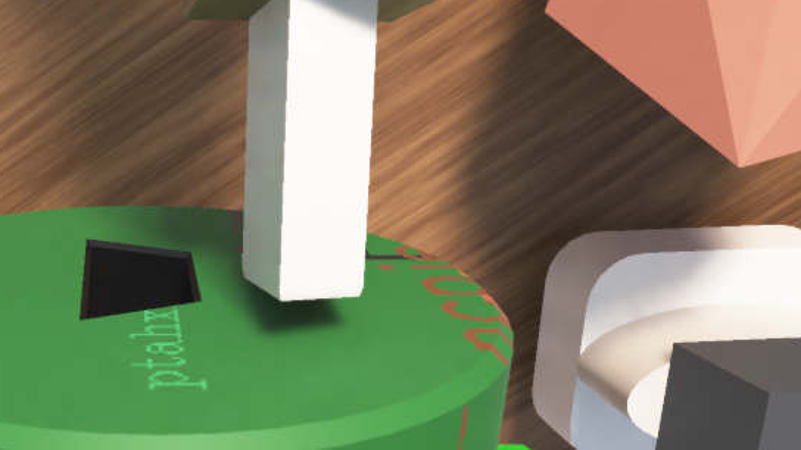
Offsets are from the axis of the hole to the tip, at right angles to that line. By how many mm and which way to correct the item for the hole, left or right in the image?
13 mm left
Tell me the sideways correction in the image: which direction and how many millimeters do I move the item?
Left, 13 mm
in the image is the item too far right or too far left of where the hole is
too far right
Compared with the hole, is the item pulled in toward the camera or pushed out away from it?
Pulled in
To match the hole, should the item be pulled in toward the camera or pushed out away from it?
Pushed out
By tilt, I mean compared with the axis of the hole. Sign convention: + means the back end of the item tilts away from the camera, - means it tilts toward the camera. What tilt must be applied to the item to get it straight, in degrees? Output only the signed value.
-12
